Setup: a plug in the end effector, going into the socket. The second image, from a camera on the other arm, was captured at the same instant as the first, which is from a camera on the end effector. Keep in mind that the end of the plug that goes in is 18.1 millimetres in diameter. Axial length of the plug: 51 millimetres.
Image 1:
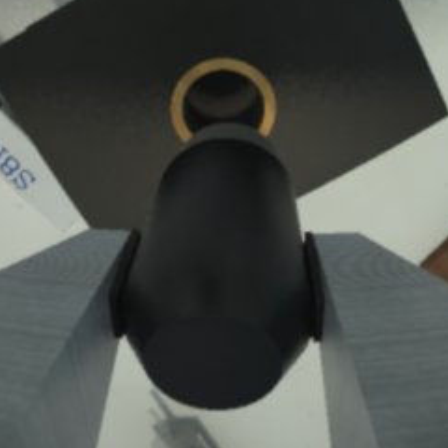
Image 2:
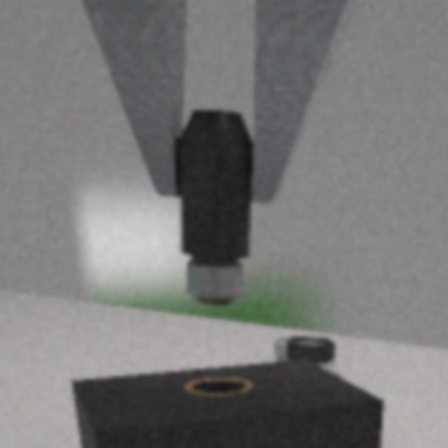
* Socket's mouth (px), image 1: (223, 109)
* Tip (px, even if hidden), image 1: (229, 165)
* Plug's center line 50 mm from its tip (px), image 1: (213, 358)
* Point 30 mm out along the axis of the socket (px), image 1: (227, 164)
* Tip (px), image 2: (214, 302)
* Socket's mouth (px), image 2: (218, 386)
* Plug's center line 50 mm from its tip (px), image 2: (217, 116)
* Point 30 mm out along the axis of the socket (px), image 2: (214, 290)
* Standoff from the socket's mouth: 26 mm
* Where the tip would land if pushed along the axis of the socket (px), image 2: (218, 384)
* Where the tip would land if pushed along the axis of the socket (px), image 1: (225, 116)

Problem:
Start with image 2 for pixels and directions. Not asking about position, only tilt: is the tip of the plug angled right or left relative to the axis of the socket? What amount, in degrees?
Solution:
Left, 4 deg

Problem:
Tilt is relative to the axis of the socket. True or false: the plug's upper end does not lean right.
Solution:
false

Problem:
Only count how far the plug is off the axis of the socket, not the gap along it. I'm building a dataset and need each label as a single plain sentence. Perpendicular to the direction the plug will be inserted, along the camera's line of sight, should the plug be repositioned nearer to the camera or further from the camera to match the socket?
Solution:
It should be repositioned nearer to the camera.

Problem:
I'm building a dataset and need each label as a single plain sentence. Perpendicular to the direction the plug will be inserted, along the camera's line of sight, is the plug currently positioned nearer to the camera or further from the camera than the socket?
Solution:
It is positioned further from the camera.

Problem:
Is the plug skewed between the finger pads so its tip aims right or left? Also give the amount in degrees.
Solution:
0 deg

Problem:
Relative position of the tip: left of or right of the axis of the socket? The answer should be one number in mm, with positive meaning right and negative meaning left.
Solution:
0

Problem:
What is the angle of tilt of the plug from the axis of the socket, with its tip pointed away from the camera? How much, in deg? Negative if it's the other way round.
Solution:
1
